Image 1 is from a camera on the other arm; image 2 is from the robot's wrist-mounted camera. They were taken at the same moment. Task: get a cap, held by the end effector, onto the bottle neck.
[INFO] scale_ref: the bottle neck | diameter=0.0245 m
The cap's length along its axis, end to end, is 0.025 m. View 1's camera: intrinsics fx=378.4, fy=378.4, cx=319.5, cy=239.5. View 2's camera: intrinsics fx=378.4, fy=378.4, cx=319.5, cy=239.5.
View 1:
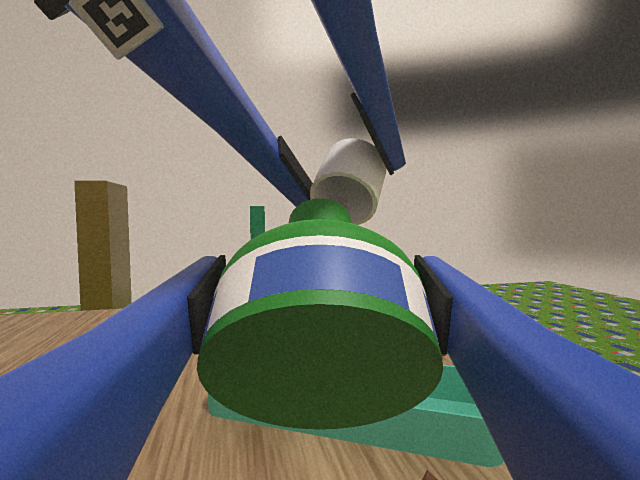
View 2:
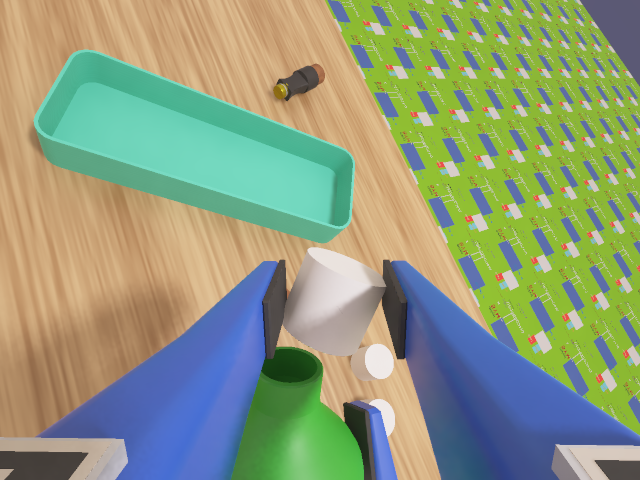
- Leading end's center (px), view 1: (342, 200)
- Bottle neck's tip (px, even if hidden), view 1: (320, 223)
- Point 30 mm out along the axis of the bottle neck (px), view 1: (320, 181)
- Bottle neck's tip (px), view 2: (288, 364)
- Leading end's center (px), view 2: (319, 331)
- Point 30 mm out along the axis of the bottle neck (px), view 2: (296, 282)
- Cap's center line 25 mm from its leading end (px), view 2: (347, 266)
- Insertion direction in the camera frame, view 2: [-0.11, 0.96, 0.25]
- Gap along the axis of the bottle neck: 12.3 mm
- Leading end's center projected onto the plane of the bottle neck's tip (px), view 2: (315, 362)
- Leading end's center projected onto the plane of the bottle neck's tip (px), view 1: (344, 219)
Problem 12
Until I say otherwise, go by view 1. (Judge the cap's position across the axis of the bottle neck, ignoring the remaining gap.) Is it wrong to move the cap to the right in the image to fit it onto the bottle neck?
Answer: Yes
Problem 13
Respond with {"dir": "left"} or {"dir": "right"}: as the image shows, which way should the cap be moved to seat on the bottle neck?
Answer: {"dir": "left"}
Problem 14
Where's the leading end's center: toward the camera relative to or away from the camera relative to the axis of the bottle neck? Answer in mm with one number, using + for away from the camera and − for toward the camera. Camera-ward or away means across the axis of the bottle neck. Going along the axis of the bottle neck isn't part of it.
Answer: -1.4
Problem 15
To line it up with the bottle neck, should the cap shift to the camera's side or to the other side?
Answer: the other side
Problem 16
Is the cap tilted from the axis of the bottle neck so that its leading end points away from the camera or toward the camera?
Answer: Away
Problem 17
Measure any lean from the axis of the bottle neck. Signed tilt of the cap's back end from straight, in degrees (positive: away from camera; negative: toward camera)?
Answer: -4°
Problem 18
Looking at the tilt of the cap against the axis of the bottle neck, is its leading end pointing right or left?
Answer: Left
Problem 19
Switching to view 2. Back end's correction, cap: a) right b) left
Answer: b
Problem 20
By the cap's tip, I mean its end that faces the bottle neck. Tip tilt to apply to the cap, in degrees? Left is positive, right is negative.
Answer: -16°
